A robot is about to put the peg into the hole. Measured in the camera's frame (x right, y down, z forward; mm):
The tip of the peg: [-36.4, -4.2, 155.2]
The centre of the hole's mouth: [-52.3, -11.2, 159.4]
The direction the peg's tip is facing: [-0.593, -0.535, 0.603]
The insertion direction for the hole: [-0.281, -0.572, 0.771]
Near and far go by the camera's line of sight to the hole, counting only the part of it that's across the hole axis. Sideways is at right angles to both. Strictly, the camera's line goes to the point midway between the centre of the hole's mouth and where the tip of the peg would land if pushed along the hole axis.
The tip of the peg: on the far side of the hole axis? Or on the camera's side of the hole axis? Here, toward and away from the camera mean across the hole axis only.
far side
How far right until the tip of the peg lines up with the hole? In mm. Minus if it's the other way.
-13.3
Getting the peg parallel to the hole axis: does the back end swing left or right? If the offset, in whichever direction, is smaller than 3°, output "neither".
left
